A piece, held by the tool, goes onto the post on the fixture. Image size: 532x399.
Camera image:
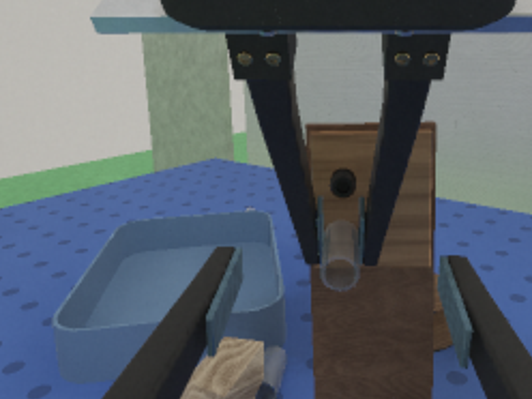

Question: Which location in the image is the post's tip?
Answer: [342, 187]
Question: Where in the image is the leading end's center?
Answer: [341, 235]
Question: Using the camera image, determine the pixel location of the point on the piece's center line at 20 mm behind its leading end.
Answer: [340, 255]
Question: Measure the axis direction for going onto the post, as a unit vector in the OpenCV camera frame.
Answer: [0.04, -0.18, 0.98]
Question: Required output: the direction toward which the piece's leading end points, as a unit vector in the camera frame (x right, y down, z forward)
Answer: [0.04, -0.25, 0.97]
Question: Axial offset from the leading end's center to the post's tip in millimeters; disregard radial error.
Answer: Unclear at this size: about 0 to 16 mm. A closer look would help.
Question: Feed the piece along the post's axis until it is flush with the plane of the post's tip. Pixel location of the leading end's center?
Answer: [341, 234]
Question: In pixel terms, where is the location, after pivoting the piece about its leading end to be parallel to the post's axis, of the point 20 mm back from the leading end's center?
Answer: [340, 252]
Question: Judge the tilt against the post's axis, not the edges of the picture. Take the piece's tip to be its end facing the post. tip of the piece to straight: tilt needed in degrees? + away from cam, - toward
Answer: +4°
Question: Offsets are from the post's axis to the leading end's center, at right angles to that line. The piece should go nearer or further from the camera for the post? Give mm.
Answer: Nearer, 23 mm.
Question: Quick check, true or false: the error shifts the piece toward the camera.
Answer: False
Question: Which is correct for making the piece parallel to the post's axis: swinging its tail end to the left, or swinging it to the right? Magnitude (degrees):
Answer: 0°
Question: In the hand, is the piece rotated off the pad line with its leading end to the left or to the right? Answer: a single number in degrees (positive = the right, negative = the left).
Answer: 0
